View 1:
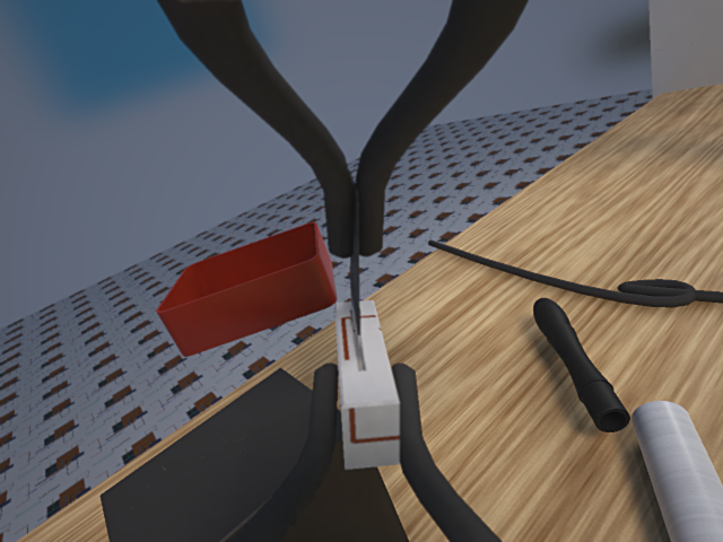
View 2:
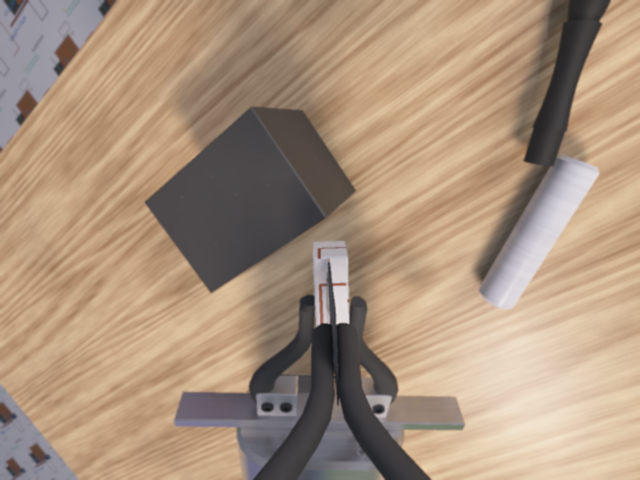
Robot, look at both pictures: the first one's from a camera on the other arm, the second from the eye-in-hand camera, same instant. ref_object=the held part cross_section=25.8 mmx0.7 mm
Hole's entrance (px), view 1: (356, 336)
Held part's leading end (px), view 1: (355, 322)
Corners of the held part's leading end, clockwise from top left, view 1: (350, 300), (353, 300), (361, 350), (358, 350)
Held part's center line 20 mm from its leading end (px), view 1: (353, 245)
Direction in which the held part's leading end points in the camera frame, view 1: [0.01, 0.93, 0.38]
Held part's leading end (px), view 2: (329, 295)
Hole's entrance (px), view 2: (330, 309)
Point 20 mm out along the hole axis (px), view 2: (332, 343)
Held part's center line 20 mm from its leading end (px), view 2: (333, 326)
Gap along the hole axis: 0.6 mm
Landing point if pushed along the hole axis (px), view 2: (329, 295)
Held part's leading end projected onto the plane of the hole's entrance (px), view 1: (355, 324)
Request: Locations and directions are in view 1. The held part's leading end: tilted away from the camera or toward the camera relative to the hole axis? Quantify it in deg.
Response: 1° toward
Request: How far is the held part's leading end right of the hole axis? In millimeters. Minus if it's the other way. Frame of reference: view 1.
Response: -0.2
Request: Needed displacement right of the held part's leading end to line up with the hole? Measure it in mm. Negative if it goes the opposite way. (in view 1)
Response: 0.2
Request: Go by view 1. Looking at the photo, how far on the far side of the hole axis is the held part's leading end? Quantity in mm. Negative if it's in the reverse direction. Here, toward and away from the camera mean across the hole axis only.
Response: 5.3
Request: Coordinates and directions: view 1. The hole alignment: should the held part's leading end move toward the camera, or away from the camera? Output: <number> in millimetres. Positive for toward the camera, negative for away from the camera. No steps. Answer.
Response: 5.3
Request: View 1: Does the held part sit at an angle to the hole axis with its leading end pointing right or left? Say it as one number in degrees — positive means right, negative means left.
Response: -1
